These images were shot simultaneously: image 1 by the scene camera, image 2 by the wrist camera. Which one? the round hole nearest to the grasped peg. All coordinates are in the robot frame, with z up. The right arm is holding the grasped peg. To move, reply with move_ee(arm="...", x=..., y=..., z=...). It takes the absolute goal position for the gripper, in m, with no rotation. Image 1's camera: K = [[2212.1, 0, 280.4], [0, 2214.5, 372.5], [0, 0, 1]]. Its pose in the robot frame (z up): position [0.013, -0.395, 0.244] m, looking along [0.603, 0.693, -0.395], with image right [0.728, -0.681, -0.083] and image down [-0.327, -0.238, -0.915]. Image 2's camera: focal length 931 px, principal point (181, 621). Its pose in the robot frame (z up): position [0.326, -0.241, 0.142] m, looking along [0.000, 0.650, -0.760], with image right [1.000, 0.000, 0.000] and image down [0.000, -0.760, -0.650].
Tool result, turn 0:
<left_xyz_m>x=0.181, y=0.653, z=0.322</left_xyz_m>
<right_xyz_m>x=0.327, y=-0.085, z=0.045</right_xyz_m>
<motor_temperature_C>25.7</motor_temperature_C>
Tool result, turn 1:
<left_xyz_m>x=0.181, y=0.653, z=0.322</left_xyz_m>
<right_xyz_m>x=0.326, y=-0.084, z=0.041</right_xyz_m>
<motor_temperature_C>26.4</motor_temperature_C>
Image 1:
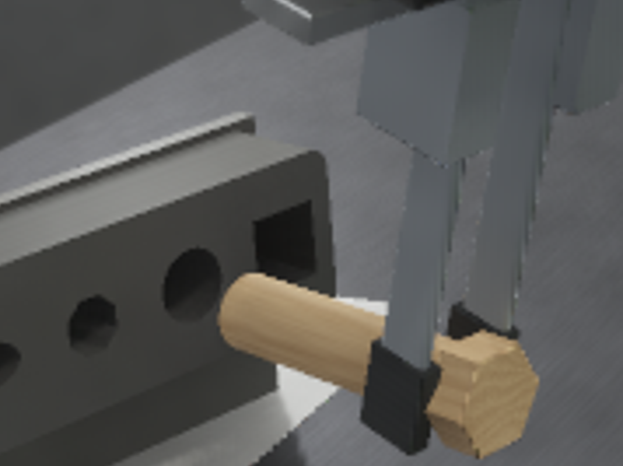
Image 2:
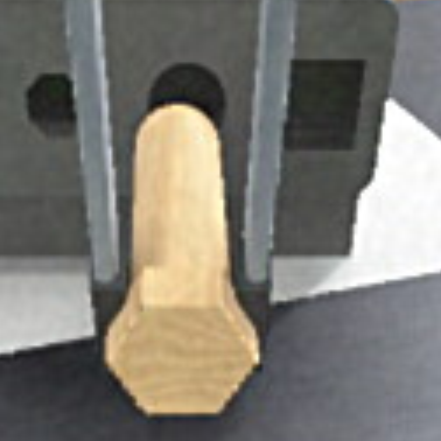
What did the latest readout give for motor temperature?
26.4 C
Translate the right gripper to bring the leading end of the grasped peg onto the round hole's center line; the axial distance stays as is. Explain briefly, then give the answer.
Now at x=0.326, y=-0.084, z=0.041
Move by x=0.002, y=0.000, z=0.000
x: 0.326 + 0.002 = 0.328
y: -0.084 + 0.000 = -0.084
z: 0.041 + 0.000 = 0.041
Final answer: move_ee(arm="right", x=0.328, y=-0.084, z=0.041)
